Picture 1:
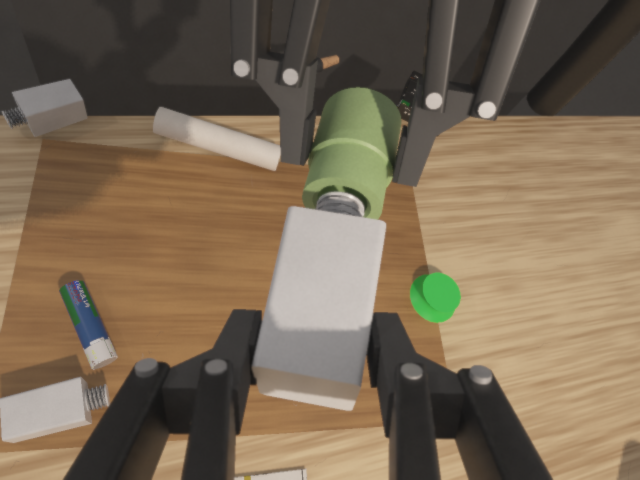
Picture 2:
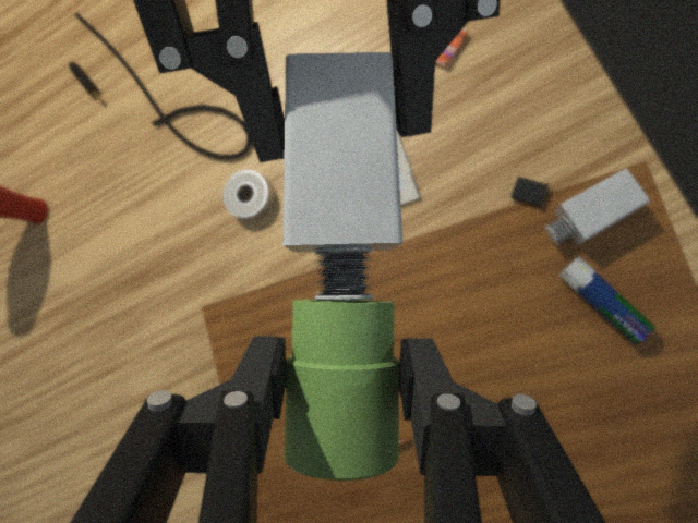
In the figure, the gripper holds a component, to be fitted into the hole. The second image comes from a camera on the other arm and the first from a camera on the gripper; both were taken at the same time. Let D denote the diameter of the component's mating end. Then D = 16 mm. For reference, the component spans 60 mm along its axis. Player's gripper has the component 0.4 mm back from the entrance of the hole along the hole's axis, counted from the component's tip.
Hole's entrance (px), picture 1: (341, 204)
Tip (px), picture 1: (340, 205)
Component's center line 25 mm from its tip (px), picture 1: (328, 272)
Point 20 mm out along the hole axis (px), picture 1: (329, 256)
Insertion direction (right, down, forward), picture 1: [0.21, -0.82, 0.53]
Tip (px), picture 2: (344, 299)
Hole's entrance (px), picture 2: (343, 301)
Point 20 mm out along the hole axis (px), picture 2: (344, 225)
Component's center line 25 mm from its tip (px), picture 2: (342, 205)
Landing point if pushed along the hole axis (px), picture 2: (344, 301)
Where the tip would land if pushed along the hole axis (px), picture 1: (340, 204)
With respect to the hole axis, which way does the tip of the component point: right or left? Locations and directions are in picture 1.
Left
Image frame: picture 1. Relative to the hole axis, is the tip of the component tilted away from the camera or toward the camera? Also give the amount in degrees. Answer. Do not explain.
0°
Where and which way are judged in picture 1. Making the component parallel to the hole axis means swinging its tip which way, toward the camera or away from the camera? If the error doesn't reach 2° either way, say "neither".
neither
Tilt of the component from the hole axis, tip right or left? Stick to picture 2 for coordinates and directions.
Right
